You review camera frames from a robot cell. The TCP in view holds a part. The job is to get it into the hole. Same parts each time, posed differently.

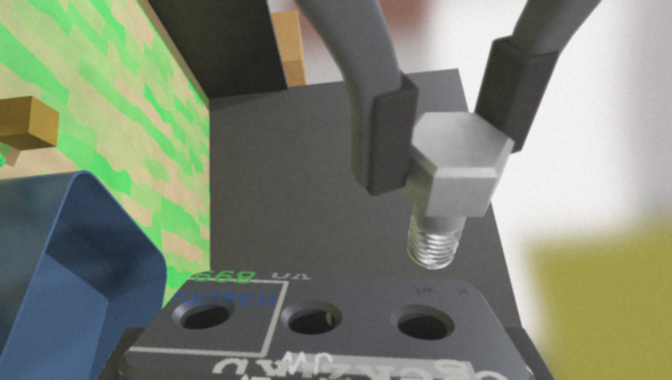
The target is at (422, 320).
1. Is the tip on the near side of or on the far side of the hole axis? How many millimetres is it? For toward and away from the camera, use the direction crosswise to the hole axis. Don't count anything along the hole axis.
Far side, 5.6 mm

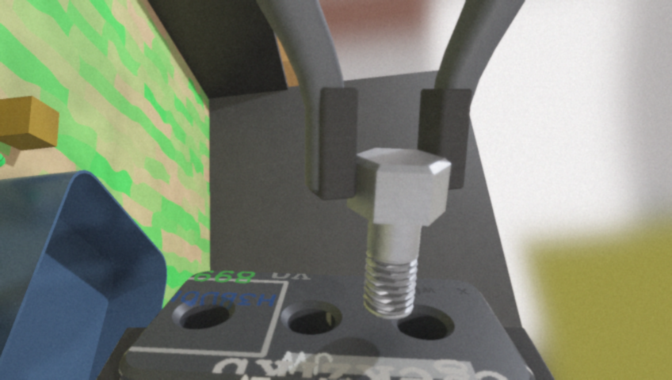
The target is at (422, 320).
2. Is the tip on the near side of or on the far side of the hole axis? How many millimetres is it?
Near side, 5.3 mm

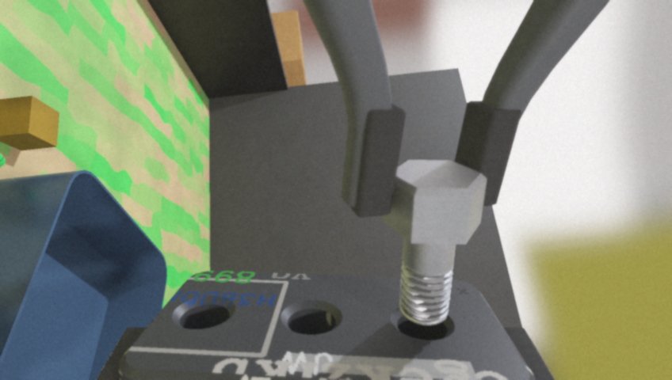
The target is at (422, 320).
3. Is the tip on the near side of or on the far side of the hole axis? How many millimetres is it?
0.0 mm

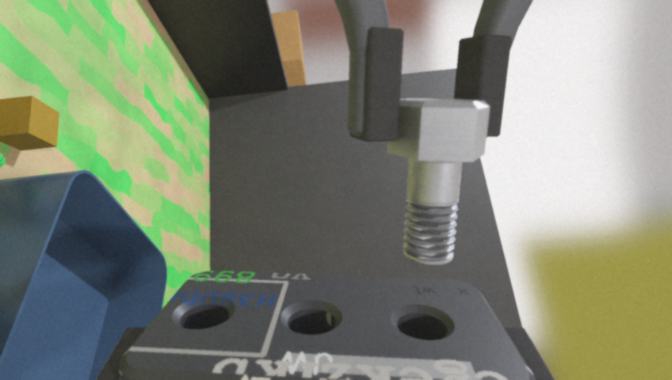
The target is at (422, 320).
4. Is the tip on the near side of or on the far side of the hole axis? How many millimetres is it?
0.0 mm

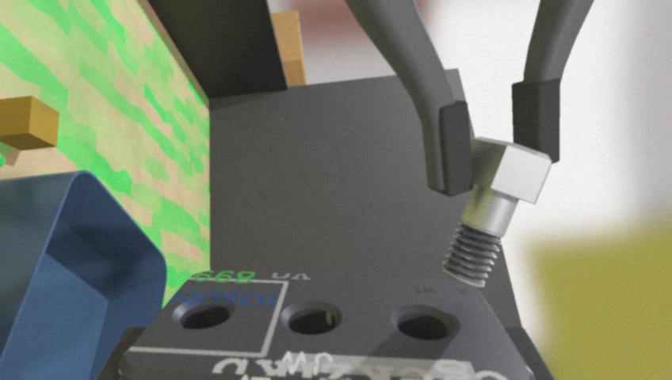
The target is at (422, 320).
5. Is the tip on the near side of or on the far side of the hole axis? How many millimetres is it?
Far side, 11.9 mm
